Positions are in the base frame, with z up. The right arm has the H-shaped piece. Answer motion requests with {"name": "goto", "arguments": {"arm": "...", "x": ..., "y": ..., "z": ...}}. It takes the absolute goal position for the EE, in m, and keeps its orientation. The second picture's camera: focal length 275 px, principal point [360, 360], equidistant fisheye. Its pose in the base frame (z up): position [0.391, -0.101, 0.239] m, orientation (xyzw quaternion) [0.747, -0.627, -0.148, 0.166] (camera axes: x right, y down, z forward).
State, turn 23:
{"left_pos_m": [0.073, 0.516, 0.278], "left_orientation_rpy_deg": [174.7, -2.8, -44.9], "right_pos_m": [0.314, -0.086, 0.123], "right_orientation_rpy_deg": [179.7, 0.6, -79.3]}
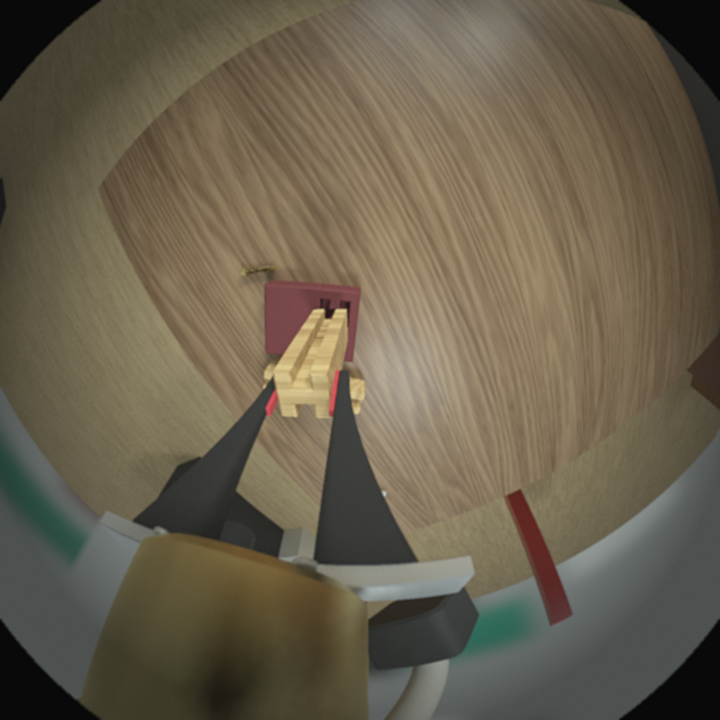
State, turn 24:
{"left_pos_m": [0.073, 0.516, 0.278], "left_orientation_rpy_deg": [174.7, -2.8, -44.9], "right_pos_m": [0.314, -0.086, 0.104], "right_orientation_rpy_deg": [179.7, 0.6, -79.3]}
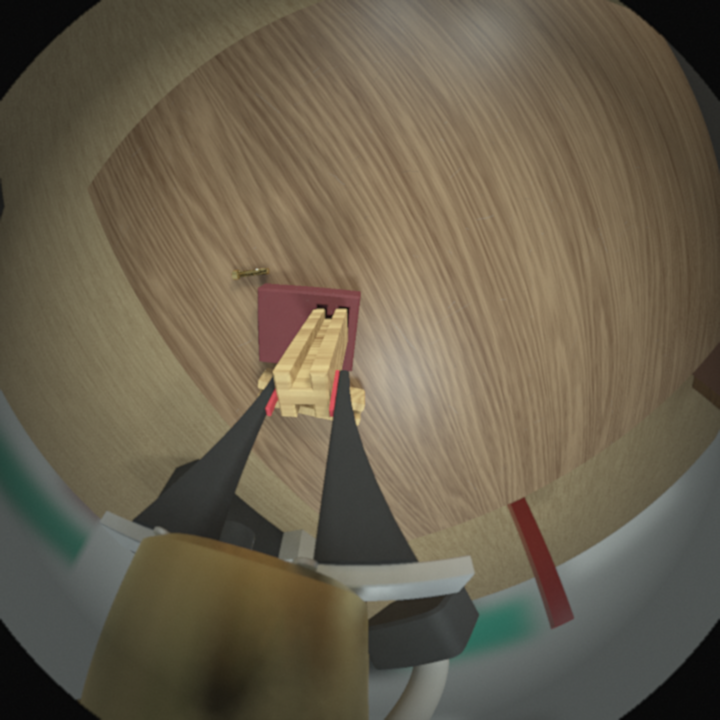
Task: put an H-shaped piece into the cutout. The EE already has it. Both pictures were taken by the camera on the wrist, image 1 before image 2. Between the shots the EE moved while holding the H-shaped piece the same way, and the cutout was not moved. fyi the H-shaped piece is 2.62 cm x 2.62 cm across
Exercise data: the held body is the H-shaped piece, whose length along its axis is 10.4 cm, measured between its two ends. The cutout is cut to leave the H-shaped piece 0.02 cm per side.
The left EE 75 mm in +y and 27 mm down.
{"name": "goto", "arguments": {"arm": "left", "x": 0.073, "y": 0.591, "z": 0.251}}
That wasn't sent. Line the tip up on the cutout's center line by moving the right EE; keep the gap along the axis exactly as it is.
{"name": "goto", "arguments": {"arm": "right", "x": 0.316, "y": -0.086, "z": 0.104}}
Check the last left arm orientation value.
[174.7, -2.8, -44.9]
